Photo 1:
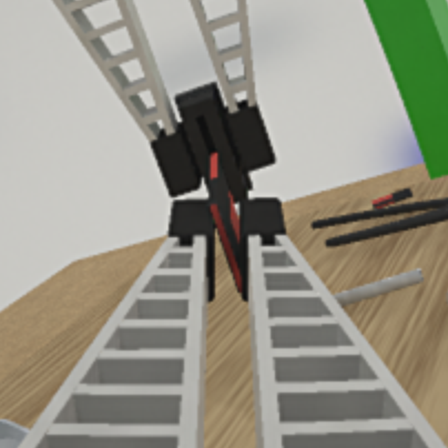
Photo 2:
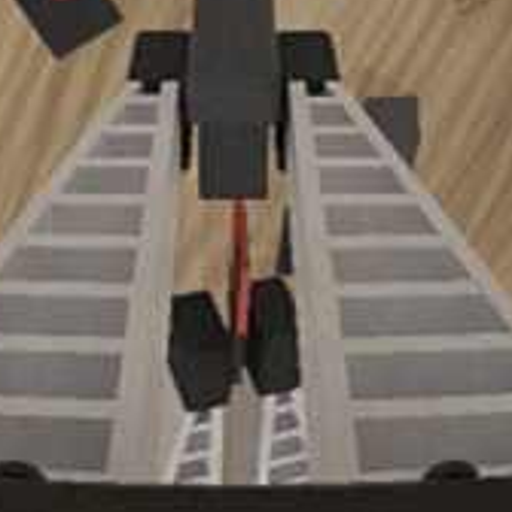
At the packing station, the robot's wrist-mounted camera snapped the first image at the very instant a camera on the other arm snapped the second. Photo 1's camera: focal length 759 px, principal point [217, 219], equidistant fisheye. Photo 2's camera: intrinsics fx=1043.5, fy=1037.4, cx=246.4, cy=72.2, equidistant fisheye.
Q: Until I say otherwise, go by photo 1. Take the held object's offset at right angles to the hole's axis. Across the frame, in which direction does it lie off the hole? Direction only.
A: right

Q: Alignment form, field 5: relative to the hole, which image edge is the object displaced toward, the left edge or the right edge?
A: Right edge

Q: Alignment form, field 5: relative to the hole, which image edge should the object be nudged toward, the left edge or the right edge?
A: Left edge

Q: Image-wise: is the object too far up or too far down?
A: Too far down

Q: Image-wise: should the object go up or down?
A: Up

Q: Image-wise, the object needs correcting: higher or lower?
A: Higher

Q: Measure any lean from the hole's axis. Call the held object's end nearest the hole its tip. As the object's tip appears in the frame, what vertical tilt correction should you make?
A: Tip tilted down

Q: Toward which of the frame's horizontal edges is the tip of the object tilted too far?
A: Toward the top edge

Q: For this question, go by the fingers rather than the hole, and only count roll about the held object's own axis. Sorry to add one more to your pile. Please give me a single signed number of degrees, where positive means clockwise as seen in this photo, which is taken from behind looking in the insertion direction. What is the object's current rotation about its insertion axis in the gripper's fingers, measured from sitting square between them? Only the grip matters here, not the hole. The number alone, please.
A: -16.1
